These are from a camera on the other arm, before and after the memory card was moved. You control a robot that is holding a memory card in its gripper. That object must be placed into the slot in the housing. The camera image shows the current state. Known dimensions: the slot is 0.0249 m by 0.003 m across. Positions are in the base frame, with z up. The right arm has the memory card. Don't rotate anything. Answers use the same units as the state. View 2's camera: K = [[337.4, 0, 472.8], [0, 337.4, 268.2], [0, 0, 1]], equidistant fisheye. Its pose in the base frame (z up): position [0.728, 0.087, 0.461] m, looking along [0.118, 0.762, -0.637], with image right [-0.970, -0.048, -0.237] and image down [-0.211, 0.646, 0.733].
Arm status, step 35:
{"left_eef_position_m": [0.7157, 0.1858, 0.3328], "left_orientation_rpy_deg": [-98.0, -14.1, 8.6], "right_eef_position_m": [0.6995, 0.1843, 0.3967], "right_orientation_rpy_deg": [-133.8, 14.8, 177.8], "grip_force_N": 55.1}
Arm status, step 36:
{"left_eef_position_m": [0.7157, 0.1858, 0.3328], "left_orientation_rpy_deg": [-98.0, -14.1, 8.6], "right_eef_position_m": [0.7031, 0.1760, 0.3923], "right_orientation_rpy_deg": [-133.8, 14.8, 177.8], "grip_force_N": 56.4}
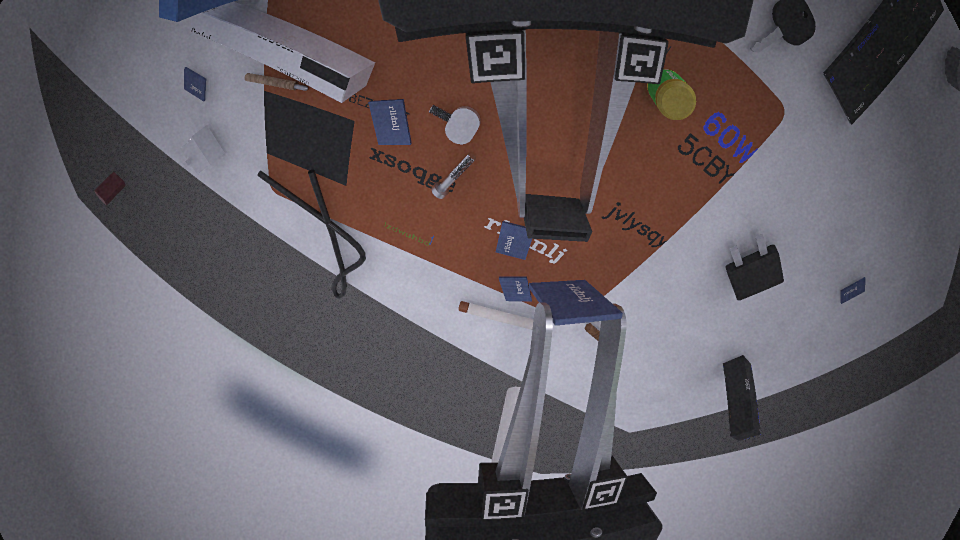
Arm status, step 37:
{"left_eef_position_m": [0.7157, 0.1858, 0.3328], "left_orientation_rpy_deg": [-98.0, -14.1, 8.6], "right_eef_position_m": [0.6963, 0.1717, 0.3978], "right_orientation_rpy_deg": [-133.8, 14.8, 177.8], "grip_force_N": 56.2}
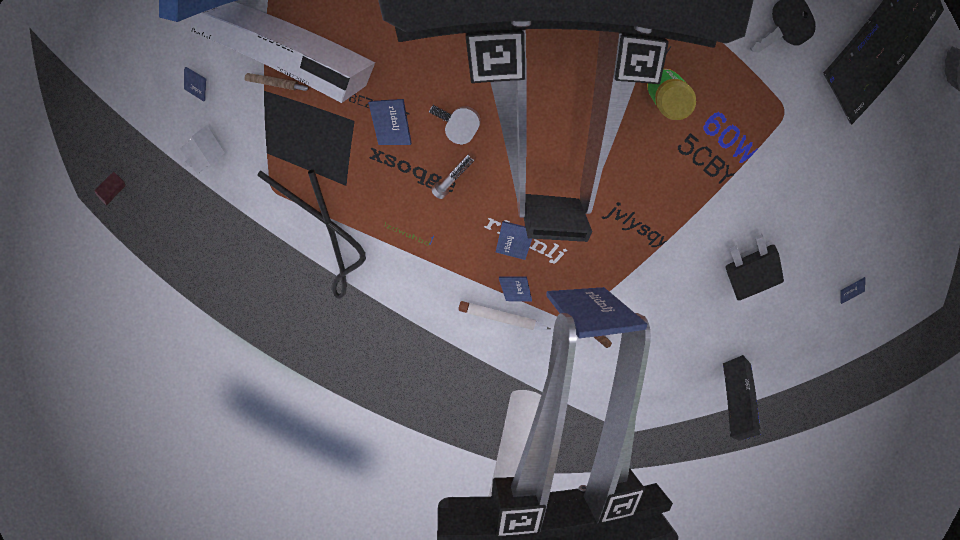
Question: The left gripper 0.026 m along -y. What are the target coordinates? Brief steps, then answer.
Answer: Now at [0.7157, 0.1858, 0.3328]
Move by [0.0000, -0.0260, 0.0000]
x: 0.7157 + 0.0000 = 0.7157
y: 0.1858 - 0.0260 = 0.1598
z: 0.3328 + 0.0000 = 0.3328
Answer: [0.7157, 0.1598, 0.3328]
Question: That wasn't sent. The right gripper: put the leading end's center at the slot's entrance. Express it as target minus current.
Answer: [0.0081, -0.0003, -0.0295]
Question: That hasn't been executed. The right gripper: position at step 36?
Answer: [0.7031, 0.1760, 0.3923]
